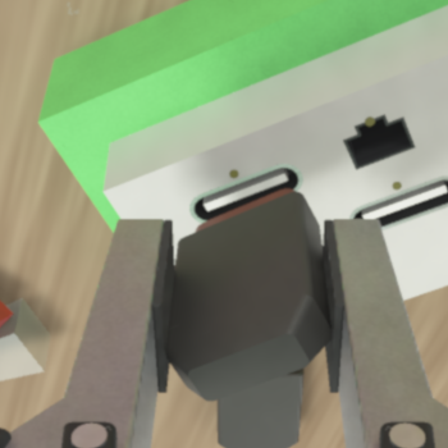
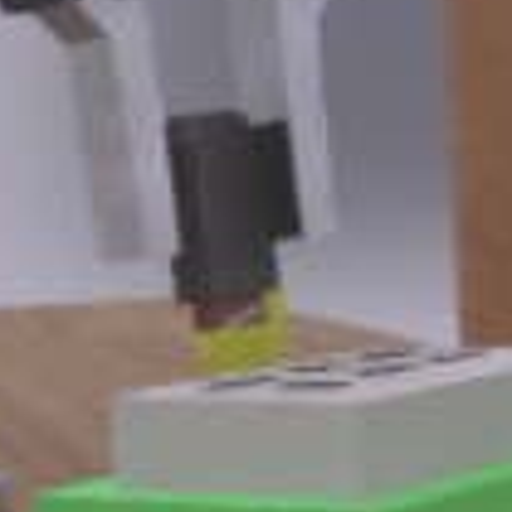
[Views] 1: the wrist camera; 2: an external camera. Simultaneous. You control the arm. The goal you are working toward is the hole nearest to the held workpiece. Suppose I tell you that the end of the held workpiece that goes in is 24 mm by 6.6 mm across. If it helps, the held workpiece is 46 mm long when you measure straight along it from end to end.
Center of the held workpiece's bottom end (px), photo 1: x=248, y=218
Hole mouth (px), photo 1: x=245, y=194
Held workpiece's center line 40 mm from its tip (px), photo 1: x=248, y=345
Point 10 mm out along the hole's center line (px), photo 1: x=247, y=222
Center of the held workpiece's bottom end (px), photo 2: x=232, y=327
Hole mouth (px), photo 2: x=241, y=383
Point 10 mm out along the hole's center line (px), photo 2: x=240, y=336
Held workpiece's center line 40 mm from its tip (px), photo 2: x=208, y=140
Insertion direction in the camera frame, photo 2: [0.04, 1.00, -0.03]
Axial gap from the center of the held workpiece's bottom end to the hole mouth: 11.8 mm
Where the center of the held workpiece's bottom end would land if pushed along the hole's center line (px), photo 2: x=235, y=382
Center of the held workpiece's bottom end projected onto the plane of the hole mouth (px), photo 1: x=245, y=184
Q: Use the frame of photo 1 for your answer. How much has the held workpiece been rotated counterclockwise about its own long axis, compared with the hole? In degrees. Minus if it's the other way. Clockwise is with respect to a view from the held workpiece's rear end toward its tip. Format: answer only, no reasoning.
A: 2
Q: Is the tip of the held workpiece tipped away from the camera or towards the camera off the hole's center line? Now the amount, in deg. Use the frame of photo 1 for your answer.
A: Away, 5°
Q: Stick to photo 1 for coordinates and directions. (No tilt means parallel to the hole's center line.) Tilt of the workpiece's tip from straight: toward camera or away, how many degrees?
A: Away, 5°
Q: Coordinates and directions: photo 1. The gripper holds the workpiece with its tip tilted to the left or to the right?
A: The tip is tilted to the right.
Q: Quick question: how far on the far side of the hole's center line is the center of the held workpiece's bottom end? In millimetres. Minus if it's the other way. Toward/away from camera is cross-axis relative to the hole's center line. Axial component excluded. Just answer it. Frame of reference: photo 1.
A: -2.6
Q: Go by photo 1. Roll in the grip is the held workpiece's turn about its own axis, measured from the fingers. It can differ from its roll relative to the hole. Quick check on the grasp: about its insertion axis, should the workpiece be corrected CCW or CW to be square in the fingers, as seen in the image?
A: CW
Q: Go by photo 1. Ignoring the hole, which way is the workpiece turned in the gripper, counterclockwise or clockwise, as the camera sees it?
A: It's turned counterclockwise in the gripper.
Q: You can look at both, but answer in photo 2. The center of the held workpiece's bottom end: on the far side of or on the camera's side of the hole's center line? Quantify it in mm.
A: Far side, 2.2 mm
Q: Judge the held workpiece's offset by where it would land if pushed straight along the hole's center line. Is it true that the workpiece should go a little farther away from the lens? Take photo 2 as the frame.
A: No
